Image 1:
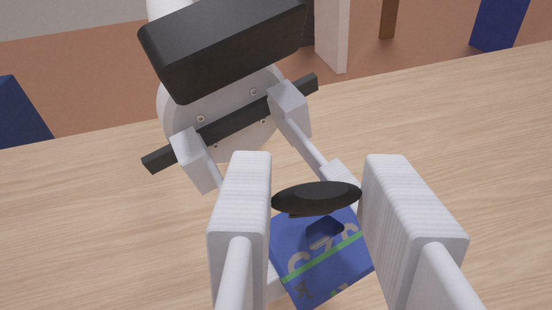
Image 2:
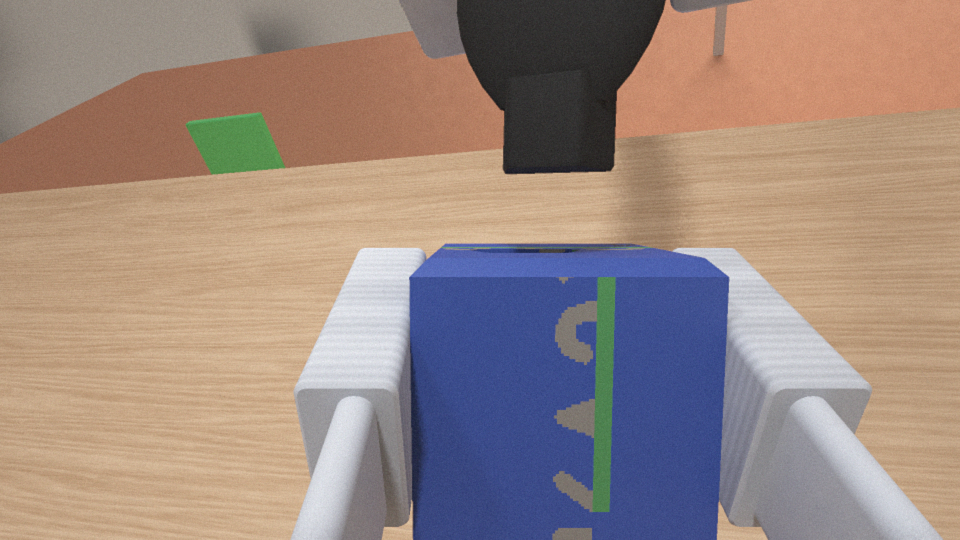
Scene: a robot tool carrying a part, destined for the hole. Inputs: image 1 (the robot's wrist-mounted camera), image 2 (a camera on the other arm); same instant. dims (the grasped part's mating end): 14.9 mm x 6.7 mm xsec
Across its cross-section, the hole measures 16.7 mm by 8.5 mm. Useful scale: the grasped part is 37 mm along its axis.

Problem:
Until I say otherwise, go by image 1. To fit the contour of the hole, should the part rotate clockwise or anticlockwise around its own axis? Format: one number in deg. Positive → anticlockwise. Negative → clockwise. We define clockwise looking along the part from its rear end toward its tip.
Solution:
24.2
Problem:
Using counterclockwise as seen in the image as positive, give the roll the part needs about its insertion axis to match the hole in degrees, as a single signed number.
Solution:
24.2
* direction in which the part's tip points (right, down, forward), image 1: [0.01, 0.28, 0.96]
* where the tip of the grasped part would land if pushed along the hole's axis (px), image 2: [548, 256]
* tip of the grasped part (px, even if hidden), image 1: [307, 207]
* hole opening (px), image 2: [526, 251]
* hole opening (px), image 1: [322, 230]
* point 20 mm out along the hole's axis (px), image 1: [330, 224]
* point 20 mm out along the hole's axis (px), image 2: [527, 109]
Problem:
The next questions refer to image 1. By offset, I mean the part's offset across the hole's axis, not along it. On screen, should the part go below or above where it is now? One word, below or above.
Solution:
below
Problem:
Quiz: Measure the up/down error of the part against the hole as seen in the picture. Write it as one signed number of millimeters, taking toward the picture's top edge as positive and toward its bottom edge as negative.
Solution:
+7 mm
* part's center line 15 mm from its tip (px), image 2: [553, 48]
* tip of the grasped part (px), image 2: [550, 170]
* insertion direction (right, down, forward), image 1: [0.01, 0.32, 0.95]
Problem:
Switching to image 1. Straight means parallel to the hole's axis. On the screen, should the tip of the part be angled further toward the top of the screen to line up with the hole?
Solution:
No
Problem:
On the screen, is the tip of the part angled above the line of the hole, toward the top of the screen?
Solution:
Yes
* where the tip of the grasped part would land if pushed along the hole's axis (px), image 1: [305, 211]
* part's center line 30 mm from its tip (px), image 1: [318, 194]
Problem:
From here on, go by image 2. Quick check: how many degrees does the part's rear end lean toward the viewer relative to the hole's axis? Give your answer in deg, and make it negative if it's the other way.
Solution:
-2.6
